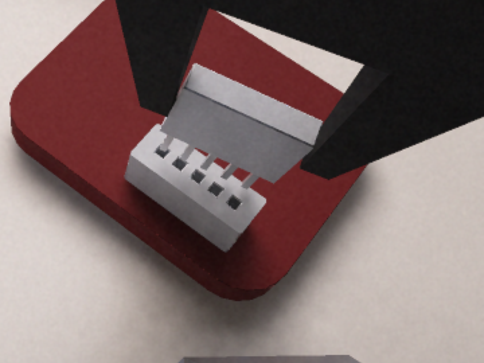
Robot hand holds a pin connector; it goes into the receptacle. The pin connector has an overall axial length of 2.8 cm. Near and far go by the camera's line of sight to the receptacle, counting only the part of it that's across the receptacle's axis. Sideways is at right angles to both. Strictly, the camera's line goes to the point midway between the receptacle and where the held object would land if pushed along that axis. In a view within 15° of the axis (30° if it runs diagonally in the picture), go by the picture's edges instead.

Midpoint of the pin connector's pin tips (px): [204, 166]
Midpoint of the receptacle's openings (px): [197, 176]
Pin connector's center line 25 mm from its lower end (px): [247, 113]
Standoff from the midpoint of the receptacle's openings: 2.5 mm
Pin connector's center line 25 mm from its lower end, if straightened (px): [236, 103]
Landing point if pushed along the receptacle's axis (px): [201, 171]
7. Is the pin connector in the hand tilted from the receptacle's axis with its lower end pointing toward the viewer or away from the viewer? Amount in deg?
Away, 2°
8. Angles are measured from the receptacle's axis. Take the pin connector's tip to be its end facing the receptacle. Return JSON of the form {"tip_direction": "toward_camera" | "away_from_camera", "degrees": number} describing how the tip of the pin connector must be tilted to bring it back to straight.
{"tip_direction": "toward_camera", "degrees": 2}
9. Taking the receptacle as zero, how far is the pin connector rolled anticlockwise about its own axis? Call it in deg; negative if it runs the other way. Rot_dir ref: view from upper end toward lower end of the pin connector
16
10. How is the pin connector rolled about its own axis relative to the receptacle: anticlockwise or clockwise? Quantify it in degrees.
Anticlockwise, 16°
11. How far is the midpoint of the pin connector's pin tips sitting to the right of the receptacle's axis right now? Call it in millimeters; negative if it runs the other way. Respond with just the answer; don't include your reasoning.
0.2
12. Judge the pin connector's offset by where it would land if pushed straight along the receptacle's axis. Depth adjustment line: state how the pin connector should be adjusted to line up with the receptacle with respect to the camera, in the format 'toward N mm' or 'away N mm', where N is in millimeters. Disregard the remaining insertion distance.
toward 1.6 mm
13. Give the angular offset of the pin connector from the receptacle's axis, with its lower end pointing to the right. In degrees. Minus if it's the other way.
-6
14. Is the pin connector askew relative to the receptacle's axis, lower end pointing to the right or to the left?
Left
